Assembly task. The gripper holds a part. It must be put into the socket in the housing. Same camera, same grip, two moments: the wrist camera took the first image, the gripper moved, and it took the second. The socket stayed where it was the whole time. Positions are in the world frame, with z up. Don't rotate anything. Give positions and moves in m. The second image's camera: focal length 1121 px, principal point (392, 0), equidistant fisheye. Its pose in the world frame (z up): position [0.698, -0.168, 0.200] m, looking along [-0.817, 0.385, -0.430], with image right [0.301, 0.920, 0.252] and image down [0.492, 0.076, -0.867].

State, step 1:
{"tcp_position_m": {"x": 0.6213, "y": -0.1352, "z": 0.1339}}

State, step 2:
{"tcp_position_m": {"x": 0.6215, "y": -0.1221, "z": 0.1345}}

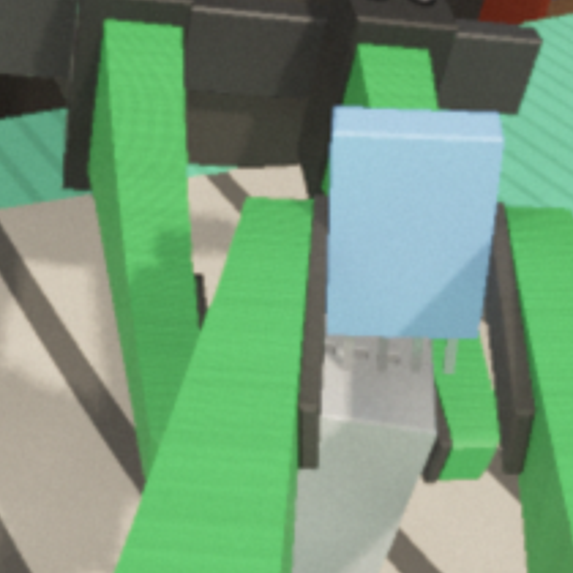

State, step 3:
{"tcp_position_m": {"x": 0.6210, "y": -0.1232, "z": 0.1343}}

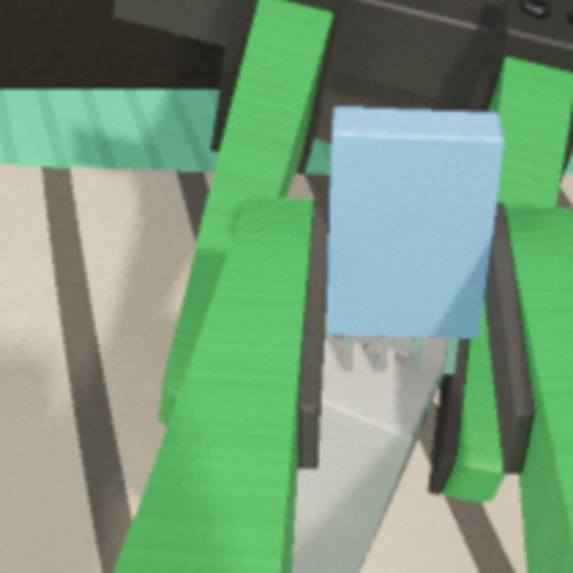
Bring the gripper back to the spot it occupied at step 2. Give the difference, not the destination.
{"x": 0.0005, "y": 0.0011, "z": 0.0002}
